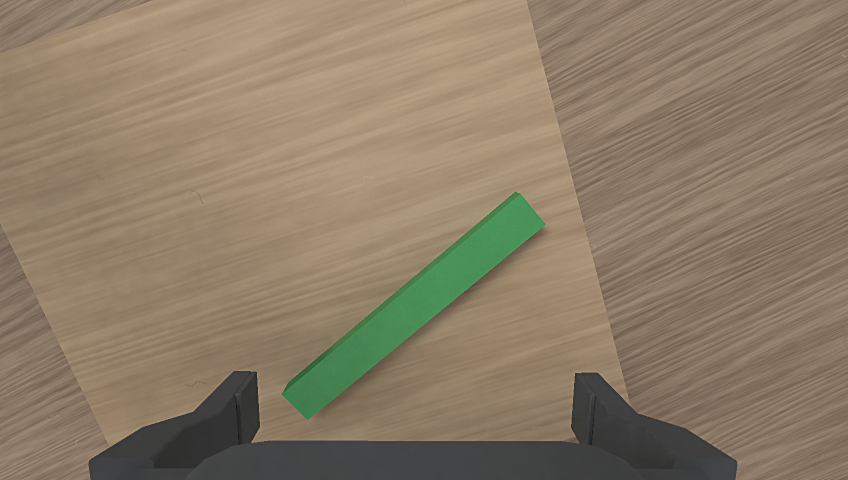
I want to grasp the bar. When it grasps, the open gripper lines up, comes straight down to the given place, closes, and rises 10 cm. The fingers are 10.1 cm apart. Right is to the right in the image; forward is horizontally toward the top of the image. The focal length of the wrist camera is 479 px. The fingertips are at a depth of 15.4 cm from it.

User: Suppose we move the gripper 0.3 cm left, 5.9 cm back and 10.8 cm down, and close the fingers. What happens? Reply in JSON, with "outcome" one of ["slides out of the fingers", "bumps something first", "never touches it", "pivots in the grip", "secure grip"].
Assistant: {"outcome": "bumps something first"}

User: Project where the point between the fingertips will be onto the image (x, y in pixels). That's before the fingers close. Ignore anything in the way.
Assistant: (411, 397)

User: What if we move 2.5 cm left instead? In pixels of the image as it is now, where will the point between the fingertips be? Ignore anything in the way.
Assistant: (337, 400)

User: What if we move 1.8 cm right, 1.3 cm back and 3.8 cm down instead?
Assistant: (460, 380)

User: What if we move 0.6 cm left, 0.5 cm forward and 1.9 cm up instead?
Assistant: (393, 417)
